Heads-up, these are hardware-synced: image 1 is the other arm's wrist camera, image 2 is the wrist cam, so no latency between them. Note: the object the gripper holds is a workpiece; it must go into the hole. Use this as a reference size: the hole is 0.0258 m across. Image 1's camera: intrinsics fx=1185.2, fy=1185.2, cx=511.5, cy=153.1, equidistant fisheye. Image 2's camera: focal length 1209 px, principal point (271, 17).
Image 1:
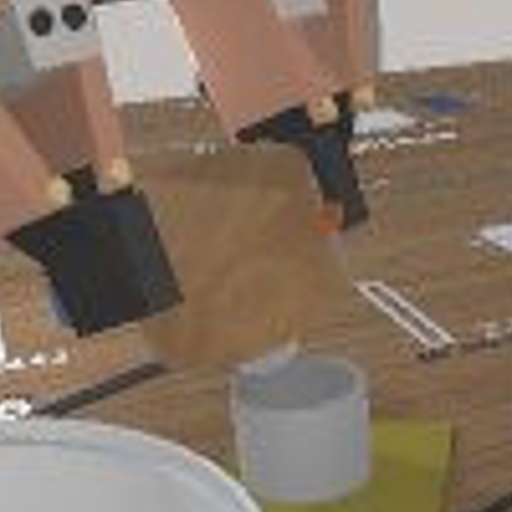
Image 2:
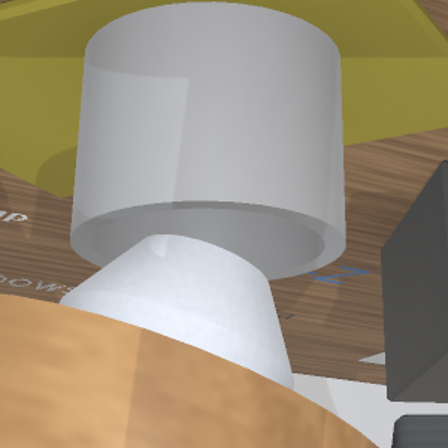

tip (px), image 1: (267, 354)
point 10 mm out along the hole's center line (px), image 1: (293, 340)
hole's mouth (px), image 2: (208, 246)
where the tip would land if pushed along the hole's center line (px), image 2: (206, 222)
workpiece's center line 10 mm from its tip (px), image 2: (171, 358)
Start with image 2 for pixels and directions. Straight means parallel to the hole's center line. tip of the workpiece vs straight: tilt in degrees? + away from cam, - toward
+3°
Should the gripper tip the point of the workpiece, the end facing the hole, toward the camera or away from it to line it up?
Toward the camera
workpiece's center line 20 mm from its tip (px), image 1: (236, 282)
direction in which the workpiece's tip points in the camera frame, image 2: [0.30, -0.81, 0.51]
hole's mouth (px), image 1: (297, 381)
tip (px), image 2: (205, 266)
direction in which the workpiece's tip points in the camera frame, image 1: [0.24, 0.87, 0.44]
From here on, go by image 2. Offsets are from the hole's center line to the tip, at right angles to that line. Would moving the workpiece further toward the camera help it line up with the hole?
No
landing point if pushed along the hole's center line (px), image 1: (269, 373)
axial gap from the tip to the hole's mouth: 4.7 mm
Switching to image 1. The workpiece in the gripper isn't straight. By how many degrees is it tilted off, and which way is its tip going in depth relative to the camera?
10°, tip away from the camera
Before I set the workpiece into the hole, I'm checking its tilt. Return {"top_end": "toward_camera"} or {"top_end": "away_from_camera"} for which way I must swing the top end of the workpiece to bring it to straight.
{"top_end": "away_from_camera"}
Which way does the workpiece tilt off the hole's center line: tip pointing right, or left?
right
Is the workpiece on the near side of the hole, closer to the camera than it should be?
No
